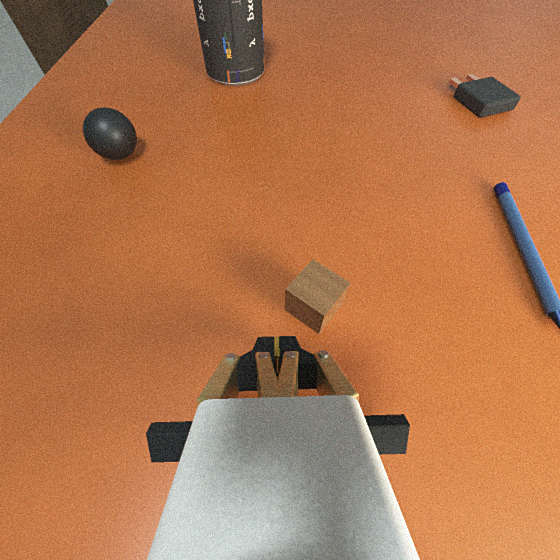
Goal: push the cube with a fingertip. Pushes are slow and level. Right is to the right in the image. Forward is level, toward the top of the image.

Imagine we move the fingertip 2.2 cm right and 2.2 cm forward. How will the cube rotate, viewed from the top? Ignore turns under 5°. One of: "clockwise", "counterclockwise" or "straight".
counterclockwise

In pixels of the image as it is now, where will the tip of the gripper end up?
(315, 311)
